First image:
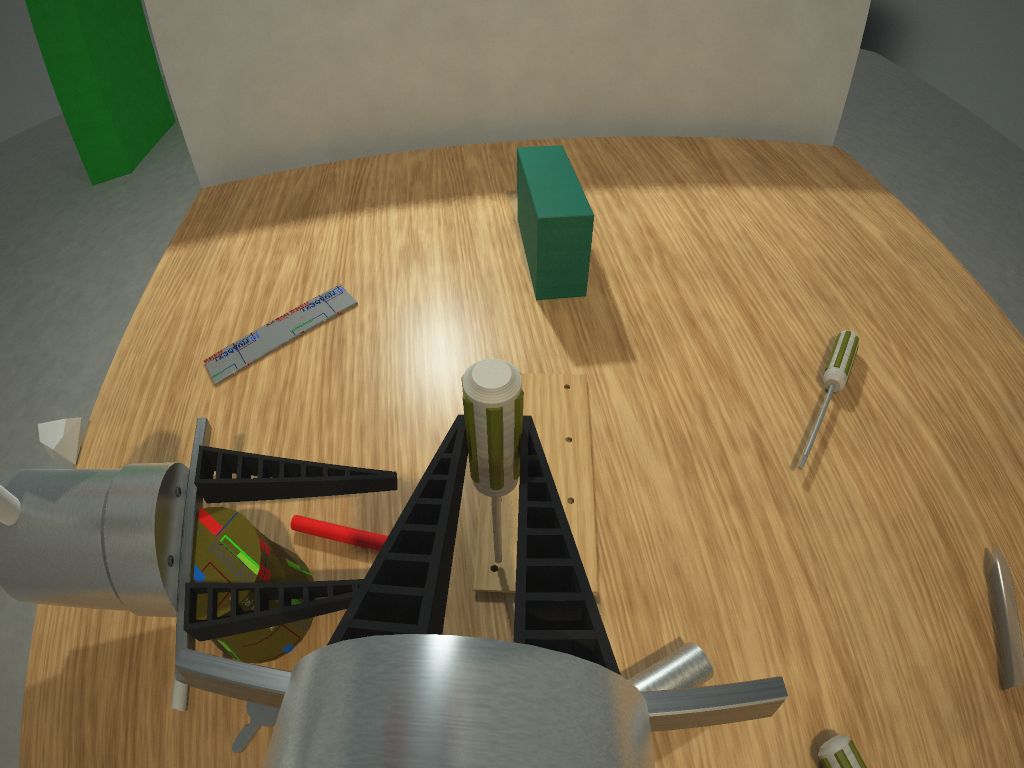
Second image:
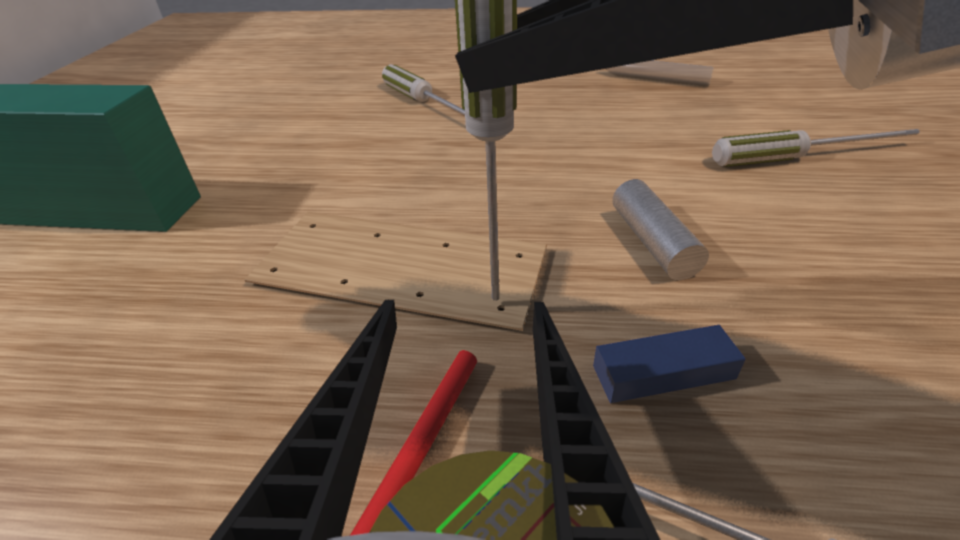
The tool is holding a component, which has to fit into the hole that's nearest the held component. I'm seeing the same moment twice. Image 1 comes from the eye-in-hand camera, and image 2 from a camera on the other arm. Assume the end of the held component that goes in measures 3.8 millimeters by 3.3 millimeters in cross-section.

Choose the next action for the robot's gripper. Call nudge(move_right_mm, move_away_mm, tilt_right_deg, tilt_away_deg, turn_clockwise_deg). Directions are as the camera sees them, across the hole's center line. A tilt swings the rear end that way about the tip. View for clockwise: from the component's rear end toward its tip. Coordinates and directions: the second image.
nudge(2.5, -2.9, 0, -1, 0)
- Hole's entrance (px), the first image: (494, 568)
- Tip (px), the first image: (498, 560)
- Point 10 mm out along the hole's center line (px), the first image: (493, 561)
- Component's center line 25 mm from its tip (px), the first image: (497, 540)
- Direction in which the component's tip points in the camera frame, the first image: [-0.01, 0.66, 0.75]
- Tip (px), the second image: (495, 298)
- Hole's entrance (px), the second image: (501, 308)
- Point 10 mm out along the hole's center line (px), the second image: (501, 292)
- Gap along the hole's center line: 3.3 mm
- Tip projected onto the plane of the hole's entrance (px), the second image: (495, 303)
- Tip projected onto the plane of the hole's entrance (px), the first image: (498, 562)
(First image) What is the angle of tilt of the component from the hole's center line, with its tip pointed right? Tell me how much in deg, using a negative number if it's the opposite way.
-1
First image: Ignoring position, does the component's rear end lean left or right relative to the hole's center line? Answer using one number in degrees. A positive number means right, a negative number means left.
1
